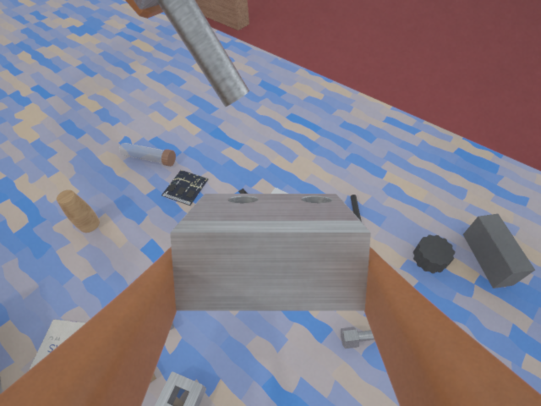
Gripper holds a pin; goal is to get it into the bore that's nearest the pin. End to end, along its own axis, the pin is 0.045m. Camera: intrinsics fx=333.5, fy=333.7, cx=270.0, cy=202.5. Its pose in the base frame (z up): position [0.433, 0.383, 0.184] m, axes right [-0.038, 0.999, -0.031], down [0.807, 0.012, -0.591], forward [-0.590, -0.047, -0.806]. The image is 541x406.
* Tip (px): (237, 98)
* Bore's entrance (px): (243, 199)
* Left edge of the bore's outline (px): (228, 199)
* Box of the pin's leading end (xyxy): [225, 90, 249, 107]
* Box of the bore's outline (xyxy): [227, 195, 258, 202]

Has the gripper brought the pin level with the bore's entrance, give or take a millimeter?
No
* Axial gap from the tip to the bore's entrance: 29 mm
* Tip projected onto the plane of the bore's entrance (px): (239, 196)

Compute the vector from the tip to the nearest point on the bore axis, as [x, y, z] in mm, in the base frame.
[3.0, 1.6, 2.5]

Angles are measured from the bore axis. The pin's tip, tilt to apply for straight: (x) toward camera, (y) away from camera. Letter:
x

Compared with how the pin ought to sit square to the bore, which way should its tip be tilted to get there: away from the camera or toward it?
Toward it

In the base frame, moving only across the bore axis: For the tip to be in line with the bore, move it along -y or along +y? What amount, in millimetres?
+y, 2 mm

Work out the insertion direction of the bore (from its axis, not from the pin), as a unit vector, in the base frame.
[0.64, 0.00, -0.77]

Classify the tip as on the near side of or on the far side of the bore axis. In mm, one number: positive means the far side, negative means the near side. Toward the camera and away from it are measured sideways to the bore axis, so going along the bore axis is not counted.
+4

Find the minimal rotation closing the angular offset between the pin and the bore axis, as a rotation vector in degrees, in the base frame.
[-24, -12, -20]

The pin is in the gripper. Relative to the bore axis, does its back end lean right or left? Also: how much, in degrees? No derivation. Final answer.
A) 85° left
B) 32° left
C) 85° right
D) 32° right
B

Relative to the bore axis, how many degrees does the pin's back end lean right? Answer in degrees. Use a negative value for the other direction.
-32
